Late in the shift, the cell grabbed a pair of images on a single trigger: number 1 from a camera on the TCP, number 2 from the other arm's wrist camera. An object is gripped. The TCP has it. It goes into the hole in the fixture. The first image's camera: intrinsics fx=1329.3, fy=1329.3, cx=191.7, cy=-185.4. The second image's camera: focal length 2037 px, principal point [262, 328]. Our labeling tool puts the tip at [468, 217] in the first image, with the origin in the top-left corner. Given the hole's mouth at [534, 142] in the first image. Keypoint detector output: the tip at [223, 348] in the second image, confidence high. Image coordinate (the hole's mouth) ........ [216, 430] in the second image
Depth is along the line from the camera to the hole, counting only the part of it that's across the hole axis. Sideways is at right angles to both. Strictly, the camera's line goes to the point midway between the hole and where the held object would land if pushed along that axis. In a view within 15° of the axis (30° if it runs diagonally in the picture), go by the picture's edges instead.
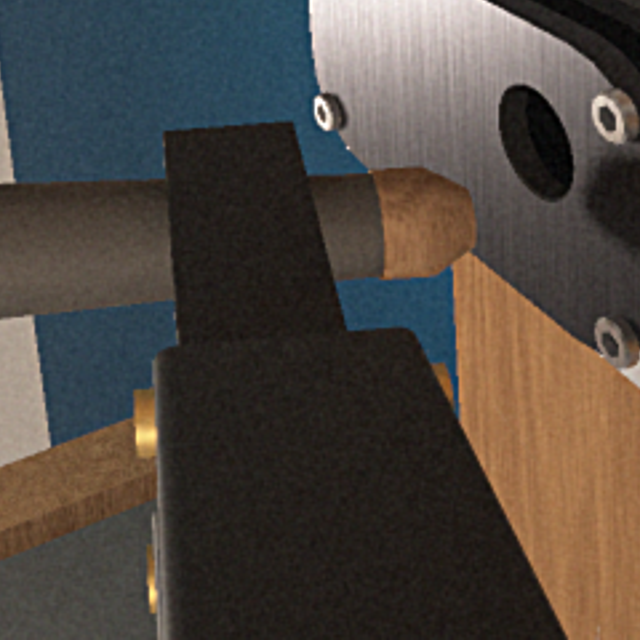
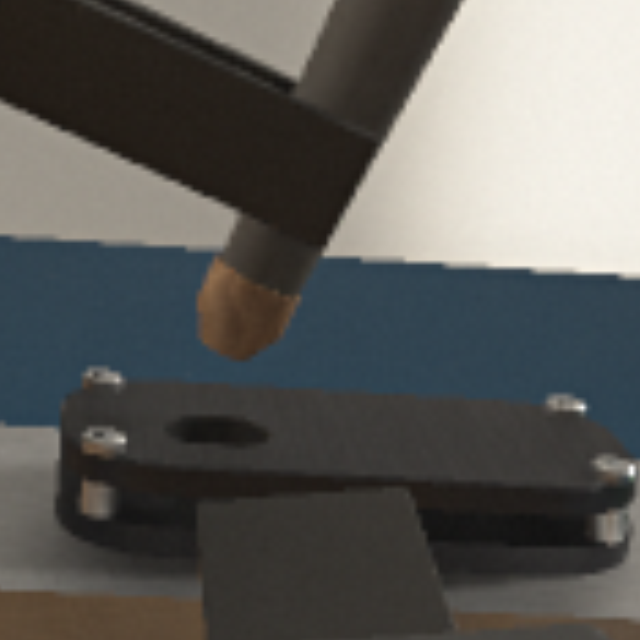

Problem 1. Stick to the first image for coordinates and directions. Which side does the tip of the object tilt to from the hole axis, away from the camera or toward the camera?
toward
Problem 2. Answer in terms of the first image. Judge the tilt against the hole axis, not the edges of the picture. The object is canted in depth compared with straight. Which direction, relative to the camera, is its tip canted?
Toward the camera
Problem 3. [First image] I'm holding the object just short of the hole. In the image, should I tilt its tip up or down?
Up
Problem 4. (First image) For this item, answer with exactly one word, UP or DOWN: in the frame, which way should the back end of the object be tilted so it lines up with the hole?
DOWN
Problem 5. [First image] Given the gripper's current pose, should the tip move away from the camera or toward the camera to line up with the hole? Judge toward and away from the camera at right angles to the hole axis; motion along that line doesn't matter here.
toward
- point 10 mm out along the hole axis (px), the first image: [465, 165]
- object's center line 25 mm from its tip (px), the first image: [261, 232]
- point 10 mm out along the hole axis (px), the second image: [222, 358]
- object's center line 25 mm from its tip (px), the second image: [304, 185]
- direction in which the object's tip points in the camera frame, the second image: [-0.44, 0.87, 0.23]
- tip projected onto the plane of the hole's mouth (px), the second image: [217, 414]
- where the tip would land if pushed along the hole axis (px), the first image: [532, 195]
